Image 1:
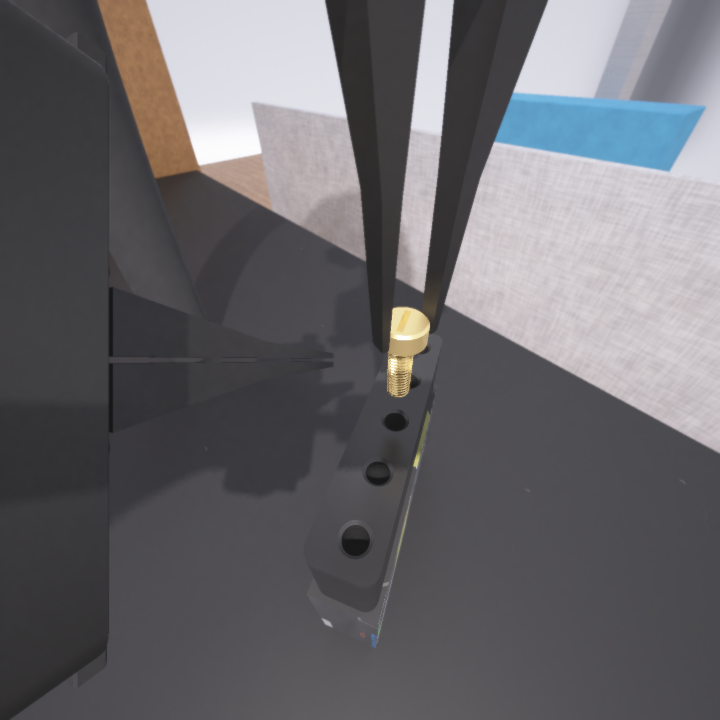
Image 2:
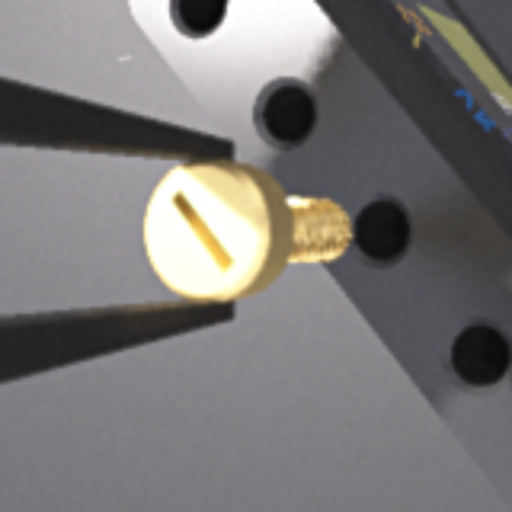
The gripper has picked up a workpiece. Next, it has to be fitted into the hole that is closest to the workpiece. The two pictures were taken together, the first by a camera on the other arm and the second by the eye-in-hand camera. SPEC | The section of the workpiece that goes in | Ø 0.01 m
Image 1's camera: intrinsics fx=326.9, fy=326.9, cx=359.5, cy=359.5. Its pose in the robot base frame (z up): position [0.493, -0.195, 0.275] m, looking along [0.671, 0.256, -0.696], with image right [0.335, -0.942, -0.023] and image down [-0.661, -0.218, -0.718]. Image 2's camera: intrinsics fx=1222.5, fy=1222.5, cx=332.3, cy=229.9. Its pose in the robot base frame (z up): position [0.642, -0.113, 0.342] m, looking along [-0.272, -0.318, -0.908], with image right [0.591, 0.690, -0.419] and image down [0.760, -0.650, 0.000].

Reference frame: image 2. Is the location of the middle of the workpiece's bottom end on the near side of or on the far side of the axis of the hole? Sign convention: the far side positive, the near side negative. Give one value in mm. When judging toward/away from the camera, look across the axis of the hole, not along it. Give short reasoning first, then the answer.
Image 2: tip at [324, 230], hole at [378, 230]
Image 1: tip at [397, 389], hole at [395, 419]
Let g be the gap along the axis, d the offset away from image 2's camera, and s the offset downward in image 2
s ≈ 0.0 mm
In image 2 it looks 8.6 mm out along the axis: 0.38 g + 0.92 d = 8.6
In image 1 it looks 13.3 mm out along the axis: 0.58 g - 0.64 d + 0.5 s = 13.3
Solving: g = 22.8 mm, d = -0.1 mm
=> -0.1
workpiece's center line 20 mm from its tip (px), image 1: [400, 356]
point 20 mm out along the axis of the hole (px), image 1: [397, 393]
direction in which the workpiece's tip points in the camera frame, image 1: [0.02, 0.72, 0.70]
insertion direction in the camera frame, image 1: [0.02, 0.72, 0.70]
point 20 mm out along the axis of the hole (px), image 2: [330, 230]
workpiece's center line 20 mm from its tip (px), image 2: [265, 230]
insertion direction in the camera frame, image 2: [0.42, 0.00, 0.91]
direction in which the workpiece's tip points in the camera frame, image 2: [0.42, 0.00, 0.91]
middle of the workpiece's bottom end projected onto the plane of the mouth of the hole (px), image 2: [378, 230]
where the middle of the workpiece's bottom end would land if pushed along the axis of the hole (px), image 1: [395, 419]
